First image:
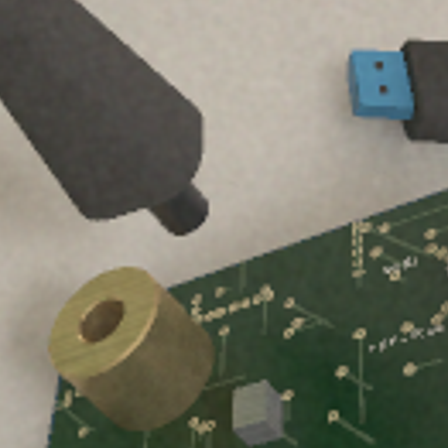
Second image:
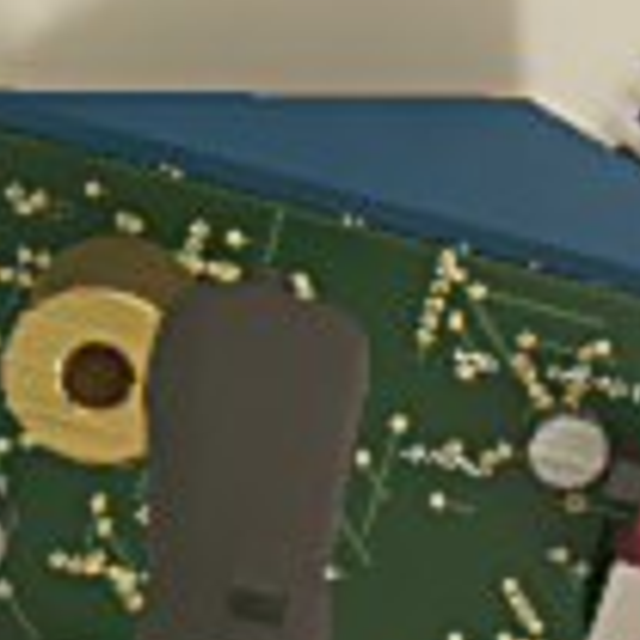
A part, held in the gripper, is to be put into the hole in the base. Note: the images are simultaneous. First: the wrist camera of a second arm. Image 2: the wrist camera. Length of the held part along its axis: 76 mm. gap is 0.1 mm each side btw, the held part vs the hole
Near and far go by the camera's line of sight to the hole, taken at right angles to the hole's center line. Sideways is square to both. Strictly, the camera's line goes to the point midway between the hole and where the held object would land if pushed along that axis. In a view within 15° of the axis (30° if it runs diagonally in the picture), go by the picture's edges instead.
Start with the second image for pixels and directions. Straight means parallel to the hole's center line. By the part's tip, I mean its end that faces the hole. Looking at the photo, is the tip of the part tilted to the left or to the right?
To the left.
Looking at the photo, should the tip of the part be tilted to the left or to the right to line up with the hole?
To the right.
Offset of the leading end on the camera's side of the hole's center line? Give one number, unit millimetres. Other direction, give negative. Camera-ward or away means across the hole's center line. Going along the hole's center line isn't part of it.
+11.9
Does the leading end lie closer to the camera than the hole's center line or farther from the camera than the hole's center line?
Closer
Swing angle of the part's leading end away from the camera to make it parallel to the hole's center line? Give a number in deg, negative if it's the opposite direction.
+6
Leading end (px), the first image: [187, 215]
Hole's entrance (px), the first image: [100, 319]
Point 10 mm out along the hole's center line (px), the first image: [51, 271]
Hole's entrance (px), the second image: [96, 378]
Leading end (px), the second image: [262, 296]
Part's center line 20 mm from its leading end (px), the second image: [250, 432]
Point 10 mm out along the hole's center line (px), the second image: [75, 433]
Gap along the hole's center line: 0.5 mm
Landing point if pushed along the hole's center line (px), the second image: [263, 293]
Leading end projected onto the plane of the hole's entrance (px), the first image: [189, 218]
